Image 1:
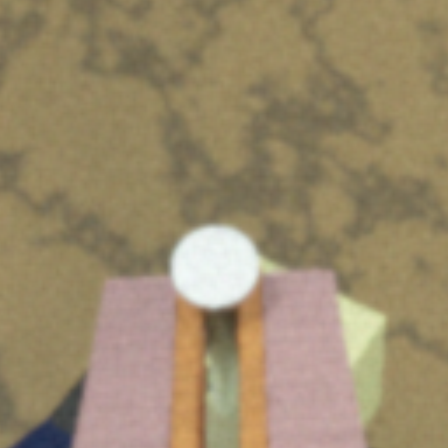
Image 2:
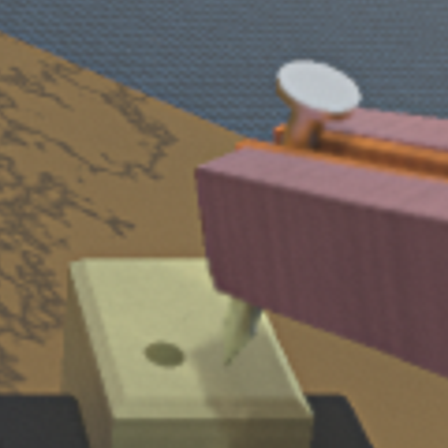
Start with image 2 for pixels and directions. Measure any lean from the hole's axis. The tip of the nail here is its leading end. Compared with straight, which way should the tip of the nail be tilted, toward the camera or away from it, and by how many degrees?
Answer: Toward the camera, 8°
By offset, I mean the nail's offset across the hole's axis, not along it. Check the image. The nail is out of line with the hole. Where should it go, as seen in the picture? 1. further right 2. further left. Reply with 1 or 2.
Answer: 2
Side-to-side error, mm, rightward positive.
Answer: 5.3 mm
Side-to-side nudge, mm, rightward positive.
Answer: -5.3 mm
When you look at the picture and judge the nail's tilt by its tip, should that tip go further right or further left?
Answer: The tip should go further right.
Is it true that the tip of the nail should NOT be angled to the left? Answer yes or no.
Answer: yes
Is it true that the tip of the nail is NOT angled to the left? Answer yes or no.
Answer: no
